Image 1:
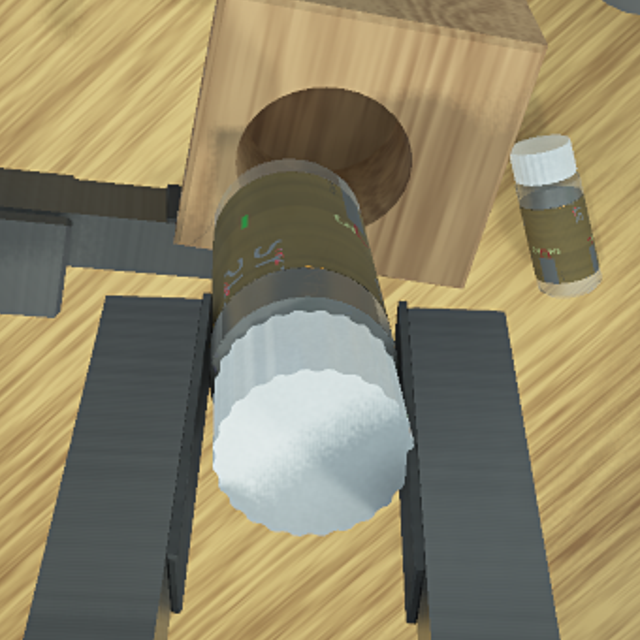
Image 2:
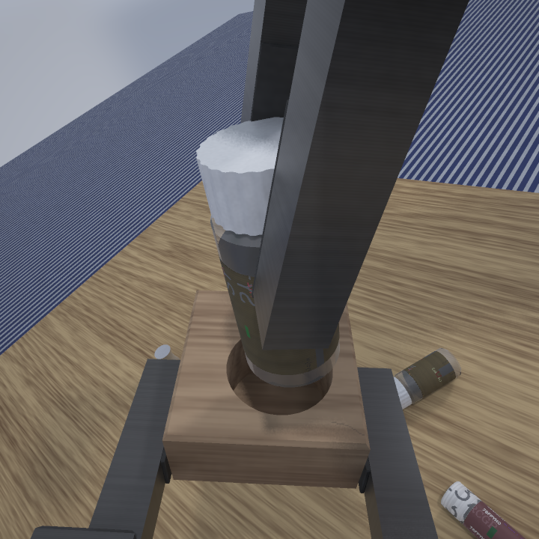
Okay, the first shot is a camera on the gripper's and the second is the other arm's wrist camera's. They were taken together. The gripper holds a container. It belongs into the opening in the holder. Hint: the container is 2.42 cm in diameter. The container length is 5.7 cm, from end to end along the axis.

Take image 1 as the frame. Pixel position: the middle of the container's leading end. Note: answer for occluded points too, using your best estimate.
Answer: (287, 221)
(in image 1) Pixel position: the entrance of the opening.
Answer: (323, 164)
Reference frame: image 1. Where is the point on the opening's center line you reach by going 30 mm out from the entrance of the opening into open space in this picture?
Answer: (330, 272)
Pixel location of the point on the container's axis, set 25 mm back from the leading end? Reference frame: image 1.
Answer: (296, 302)
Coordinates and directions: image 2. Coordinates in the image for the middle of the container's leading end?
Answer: (292, 352)
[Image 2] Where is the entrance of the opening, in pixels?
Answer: (279, 366)
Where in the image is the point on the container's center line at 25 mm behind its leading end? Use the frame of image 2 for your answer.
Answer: (281, 280)
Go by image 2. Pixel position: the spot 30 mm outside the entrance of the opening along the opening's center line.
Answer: (284, 293)
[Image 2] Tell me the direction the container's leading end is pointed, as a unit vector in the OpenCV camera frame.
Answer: [0.15, 0.77, 0.62]
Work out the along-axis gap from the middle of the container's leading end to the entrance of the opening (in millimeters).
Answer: 14.5
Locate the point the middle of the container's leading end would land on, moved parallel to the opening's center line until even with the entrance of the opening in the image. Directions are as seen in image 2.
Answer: (289, 384)
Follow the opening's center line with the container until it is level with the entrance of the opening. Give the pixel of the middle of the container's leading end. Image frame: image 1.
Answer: (287, 172)
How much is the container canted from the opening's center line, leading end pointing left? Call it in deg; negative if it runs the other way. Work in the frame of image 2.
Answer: -9.1
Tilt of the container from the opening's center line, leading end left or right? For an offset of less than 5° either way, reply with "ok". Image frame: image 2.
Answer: right
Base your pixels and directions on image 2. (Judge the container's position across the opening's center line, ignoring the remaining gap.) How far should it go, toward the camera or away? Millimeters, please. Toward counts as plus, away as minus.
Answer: -5.8 mm
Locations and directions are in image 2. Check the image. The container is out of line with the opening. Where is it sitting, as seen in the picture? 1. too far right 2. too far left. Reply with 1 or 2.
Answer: 1
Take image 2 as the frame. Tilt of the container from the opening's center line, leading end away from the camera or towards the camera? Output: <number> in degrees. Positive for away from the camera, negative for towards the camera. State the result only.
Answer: -0.5
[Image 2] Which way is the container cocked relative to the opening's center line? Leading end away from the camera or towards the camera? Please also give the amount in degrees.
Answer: 0.5° towards
